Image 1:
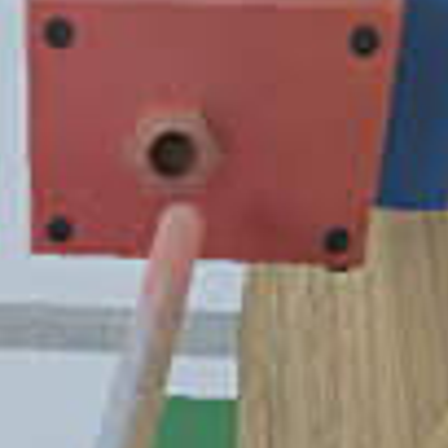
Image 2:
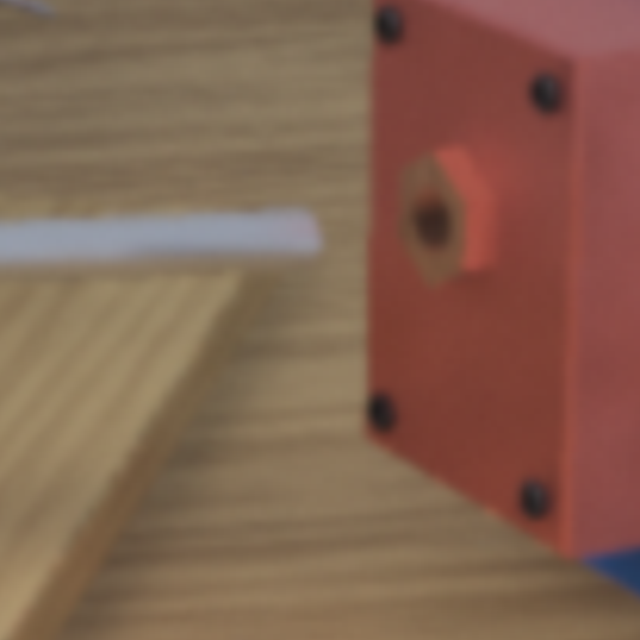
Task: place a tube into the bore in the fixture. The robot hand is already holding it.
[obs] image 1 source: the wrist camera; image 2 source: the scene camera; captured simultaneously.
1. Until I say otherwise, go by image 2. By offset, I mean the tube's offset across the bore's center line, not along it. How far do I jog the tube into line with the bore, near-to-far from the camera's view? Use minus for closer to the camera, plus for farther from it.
-6 mm
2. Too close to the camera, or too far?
Too far.
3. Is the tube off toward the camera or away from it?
away
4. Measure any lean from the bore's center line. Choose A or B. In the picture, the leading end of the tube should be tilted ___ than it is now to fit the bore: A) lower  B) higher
B
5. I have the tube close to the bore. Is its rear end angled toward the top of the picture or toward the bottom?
Top
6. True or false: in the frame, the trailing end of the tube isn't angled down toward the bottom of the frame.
True
